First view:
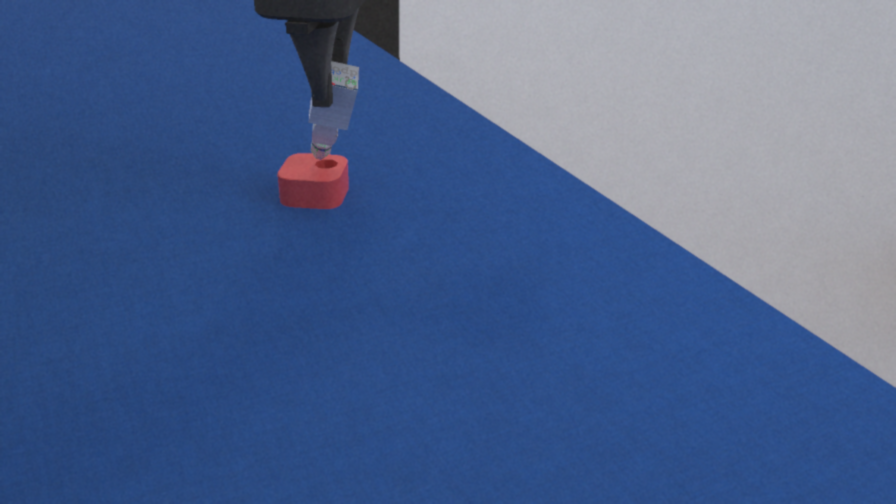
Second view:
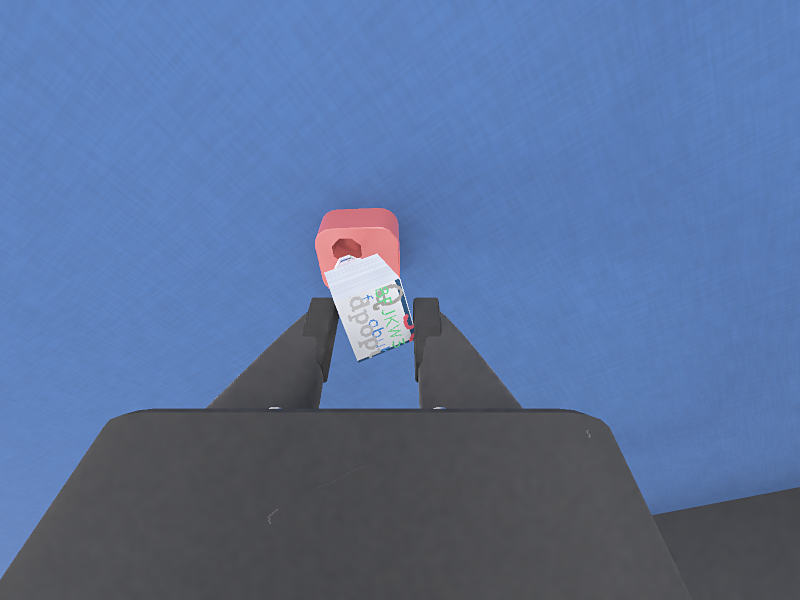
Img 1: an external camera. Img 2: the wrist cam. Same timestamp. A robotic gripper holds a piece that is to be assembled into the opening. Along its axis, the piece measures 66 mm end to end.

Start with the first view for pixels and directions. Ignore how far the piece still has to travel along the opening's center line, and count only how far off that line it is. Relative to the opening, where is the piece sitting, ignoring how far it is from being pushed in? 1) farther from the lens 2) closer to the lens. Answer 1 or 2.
1
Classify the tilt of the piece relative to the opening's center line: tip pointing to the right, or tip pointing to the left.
Left
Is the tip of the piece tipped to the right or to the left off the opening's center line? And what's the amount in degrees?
Left, 12°
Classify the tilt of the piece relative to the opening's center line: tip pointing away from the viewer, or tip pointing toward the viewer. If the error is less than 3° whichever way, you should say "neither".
Away
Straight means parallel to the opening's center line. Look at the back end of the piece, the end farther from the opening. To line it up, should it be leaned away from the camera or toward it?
Away
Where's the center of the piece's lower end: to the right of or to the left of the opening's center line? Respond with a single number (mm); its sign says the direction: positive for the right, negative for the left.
-4.3
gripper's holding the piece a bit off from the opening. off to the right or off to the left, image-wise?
to the left
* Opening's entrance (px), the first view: (326, 163)
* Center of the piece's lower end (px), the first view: (319, 155)
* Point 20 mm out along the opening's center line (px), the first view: (324, 134)
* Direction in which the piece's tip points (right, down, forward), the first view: [-0.29, 0.61, 0.74]
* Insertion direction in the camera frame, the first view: [-0.02, 0.86, 0.51]
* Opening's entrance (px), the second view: (347, 250)
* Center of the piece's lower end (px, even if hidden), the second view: (346, 264)
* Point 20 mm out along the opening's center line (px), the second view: (342, 275)
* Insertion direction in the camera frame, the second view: [0.00, -0.66, 0.75]
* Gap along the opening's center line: 5.1 mm
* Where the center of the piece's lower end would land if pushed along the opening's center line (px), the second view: (347, 258)
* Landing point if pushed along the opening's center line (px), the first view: (319, 163)
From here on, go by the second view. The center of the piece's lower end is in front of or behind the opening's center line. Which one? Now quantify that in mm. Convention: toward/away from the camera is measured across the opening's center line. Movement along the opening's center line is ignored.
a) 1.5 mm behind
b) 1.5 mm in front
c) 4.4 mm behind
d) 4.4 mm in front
c
